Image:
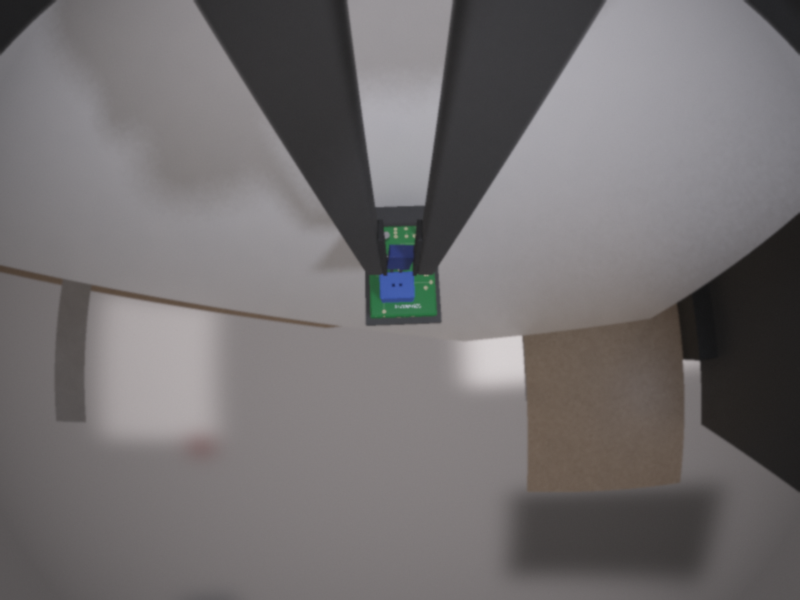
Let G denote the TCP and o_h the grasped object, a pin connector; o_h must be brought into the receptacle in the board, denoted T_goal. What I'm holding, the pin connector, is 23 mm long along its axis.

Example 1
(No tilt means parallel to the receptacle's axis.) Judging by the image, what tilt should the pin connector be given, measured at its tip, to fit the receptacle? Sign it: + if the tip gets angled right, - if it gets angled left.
5°
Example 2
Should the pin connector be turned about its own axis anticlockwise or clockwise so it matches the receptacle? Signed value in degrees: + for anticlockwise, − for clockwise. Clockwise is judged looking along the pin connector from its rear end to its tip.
2
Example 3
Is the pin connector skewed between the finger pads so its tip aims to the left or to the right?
Left
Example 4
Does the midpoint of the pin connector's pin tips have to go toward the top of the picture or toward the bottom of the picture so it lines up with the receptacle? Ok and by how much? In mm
2 mm up
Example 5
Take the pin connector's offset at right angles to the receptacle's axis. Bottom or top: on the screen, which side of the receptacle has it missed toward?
bottom
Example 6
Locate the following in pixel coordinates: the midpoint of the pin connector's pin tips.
(396, 271)
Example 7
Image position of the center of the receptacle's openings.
(397, 284)
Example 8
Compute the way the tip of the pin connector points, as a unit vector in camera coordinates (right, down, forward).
[-0.09, 0.21, 0.97]
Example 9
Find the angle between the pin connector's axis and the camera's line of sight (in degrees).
18
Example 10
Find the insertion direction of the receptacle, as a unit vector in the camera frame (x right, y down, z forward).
[0.00, 0.20, 0.98]
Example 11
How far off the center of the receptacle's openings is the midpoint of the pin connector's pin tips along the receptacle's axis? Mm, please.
Hard to tell from nearly end-on: probably 19 to 35 mm. A side view would settle it.
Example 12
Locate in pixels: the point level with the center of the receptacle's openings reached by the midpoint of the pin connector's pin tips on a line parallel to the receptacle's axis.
(396, 289)
